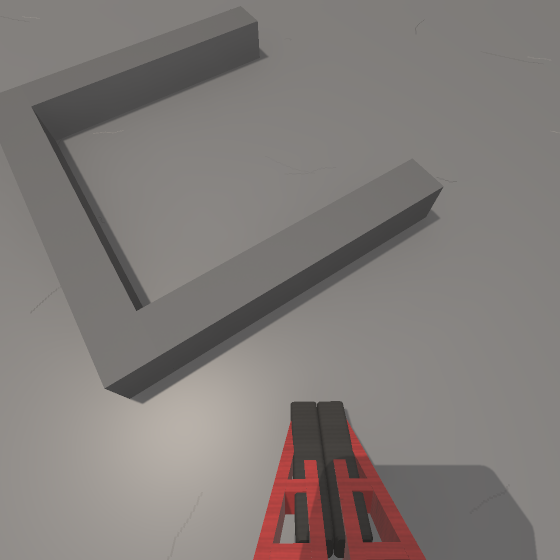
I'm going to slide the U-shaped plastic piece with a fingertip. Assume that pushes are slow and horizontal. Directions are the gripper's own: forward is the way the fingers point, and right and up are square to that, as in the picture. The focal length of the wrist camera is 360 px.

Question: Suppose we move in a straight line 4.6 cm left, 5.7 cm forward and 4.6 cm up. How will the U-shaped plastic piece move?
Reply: It slides along with almost no turn.

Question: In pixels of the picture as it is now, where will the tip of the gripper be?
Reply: (186, 213)

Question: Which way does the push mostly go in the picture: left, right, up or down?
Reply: up

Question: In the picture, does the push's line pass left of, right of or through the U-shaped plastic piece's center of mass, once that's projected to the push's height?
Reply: Through it
